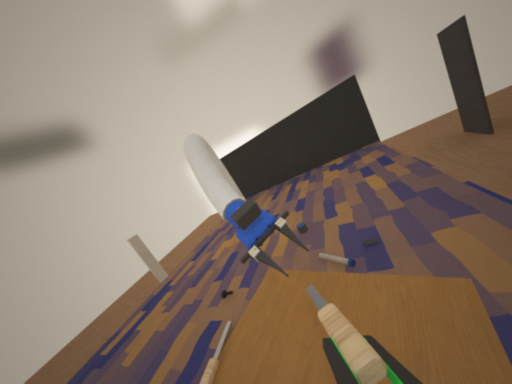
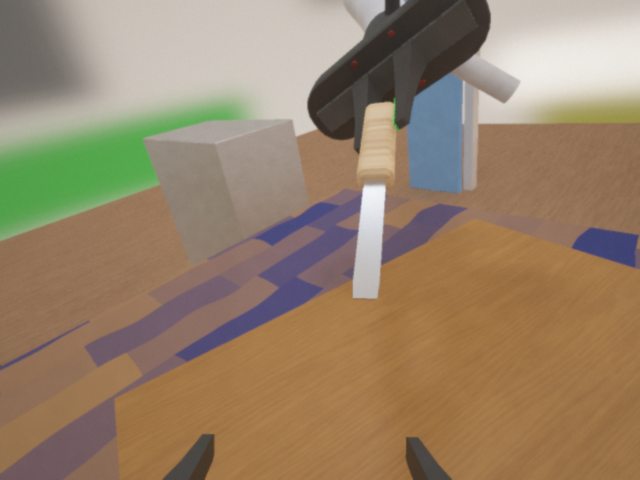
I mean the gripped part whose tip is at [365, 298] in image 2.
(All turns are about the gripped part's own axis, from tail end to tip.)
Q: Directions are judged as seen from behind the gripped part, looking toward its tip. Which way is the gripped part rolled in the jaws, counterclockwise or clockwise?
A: Counterclockwise
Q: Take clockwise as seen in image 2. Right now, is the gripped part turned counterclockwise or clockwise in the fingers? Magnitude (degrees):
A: Clockwise, 31°
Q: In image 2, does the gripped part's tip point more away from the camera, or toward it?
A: Toward
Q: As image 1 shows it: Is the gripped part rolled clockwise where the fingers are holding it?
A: No
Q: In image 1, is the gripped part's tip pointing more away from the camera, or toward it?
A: Away
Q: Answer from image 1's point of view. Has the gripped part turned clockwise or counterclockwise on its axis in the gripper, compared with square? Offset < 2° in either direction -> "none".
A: Counterclockwise
